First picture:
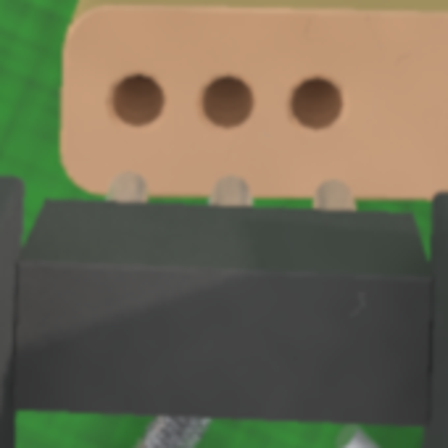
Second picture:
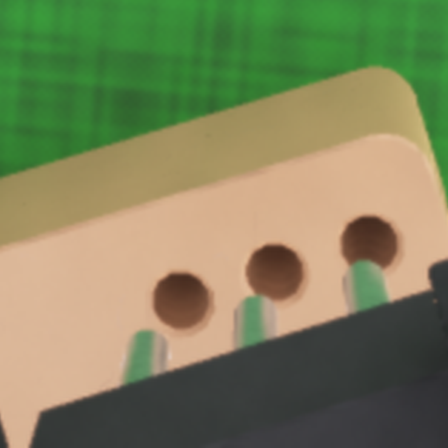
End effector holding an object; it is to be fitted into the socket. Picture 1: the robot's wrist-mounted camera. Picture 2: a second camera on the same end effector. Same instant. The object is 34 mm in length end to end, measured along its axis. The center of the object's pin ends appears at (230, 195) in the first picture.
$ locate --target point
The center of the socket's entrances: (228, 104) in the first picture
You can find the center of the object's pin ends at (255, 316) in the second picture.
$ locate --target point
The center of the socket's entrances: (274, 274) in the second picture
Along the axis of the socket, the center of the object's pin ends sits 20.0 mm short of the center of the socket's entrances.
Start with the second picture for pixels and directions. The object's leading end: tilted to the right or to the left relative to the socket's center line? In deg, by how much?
4° left
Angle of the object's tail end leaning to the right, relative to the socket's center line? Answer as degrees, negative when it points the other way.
4
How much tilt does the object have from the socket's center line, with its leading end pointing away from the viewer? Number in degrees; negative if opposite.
-1
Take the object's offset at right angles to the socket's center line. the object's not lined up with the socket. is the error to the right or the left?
to the left
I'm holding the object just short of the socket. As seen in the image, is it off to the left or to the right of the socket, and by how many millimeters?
To the left, 1.5 mm
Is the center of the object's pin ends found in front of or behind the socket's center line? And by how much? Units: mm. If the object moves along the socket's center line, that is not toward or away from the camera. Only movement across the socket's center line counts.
3.3 mm in front
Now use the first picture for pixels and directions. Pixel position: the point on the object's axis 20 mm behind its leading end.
(226, 272)
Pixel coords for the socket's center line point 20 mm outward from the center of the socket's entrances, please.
(231, 165)
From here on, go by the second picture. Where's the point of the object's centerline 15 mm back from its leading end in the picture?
(256, 389)
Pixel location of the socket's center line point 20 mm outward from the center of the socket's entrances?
(266, 349)
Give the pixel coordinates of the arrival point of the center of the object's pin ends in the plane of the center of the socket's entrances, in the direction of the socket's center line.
(265, 246)
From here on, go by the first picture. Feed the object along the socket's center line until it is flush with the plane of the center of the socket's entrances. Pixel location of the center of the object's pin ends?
(227, 131)
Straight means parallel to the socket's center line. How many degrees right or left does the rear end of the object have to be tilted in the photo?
2° right.
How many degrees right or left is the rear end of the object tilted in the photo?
2° left.
